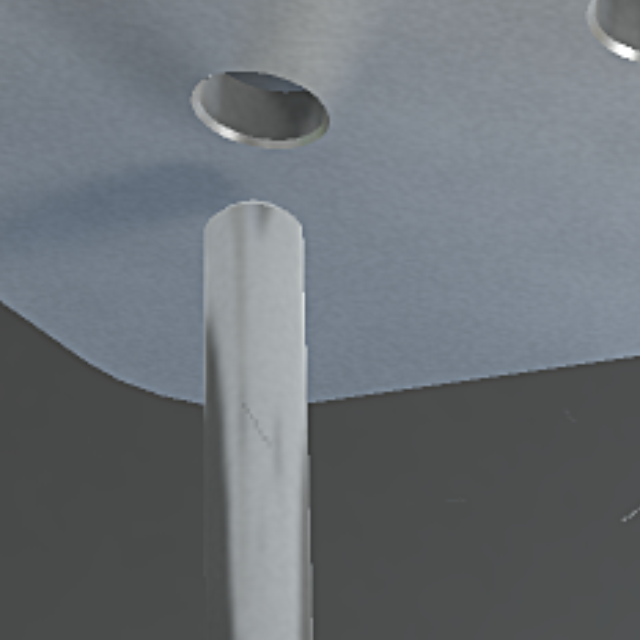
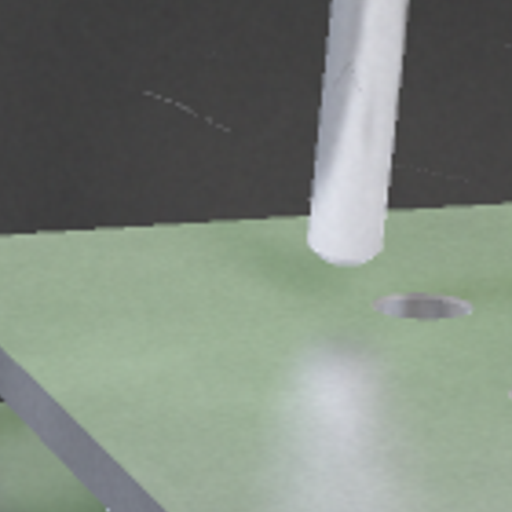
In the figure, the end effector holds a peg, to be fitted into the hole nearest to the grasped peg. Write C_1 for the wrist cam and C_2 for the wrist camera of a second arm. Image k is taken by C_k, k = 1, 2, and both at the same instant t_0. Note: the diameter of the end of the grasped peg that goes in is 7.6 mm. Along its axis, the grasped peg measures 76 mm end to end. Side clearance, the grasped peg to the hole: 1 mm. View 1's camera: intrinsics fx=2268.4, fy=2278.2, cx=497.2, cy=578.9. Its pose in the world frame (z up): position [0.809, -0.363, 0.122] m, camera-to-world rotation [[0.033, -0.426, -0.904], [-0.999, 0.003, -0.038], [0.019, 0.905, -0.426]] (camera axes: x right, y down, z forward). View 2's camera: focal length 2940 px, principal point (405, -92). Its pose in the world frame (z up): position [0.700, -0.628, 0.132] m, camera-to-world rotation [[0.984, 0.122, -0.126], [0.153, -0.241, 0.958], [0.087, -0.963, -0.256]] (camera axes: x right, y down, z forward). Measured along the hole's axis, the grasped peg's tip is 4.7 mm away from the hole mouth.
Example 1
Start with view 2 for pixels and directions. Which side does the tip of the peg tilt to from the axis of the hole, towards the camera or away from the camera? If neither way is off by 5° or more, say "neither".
Away

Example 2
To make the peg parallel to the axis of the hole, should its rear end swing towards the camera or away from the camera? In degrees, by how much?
10.6° away
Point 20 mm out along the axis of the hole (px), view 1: (218, 348)
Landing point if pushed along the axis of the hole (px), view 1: (262, 168)
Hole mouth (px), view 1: (260, 111)

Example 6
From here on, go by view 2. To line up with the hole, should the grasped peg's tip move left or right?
Right

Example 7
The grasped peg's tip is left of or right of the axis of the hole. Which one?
Left
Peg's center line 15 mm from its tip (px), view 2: (358, 118)
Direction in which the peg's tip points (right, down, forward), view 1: [-0.06, -0.89, 0.45]
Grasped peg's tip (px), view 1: (253, 220)
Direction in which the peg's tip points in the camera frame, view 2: [-0.10, 0.95, 0.30]
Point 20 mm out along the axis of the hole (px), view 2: (428, 111)
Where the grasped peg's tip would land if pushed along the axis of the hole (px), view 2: (342, 299)

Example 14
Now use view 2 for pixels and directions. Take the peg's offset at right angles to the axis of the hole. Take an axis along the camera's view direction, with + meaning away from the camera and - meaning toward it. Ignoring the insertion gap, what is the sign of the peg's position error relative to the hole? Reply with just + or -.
+

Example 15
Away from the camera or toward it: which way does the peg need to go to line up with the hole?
toward
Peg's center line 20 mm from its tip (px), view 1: (256, 442)
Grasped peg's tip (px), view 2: (343, 255)

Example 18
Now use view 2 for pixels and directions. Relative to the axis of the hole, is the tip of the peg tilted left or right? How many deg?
4.4° left
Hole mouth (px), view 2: (422, 306)
